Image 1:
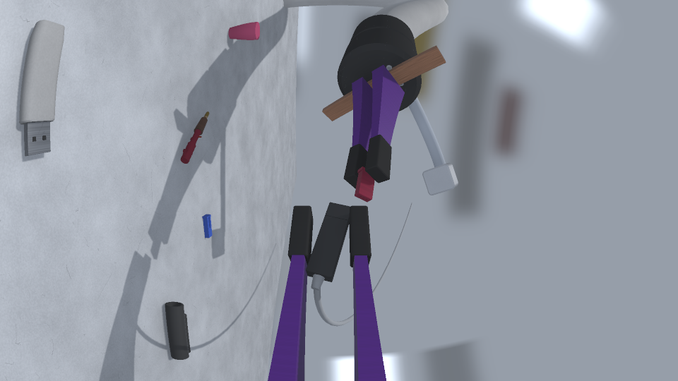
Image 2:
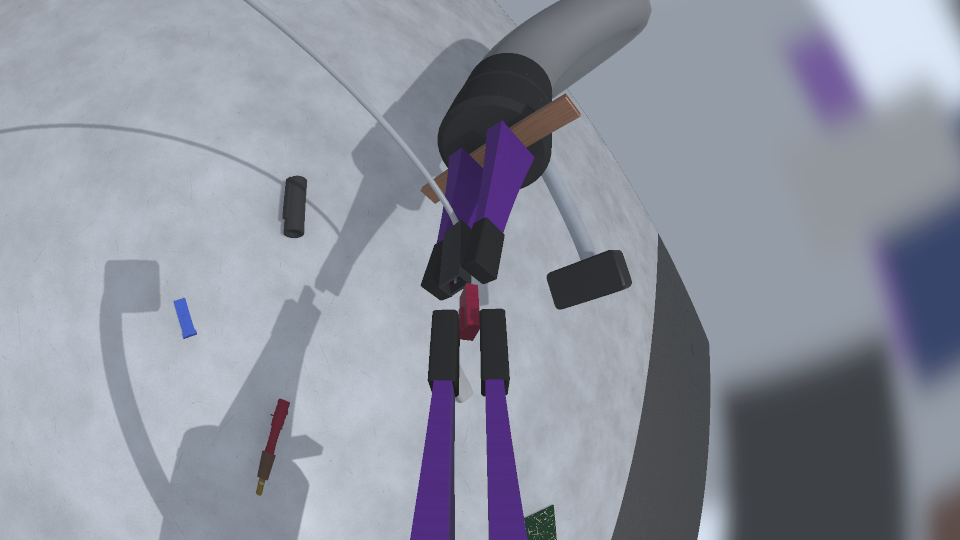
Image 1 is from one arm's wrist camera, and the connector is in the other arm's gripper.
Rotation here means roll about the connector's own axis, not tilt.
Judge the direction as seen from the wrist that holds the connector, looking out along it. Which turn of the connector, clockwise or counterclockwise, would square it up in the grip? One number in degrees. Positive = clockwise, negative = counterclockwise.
-18
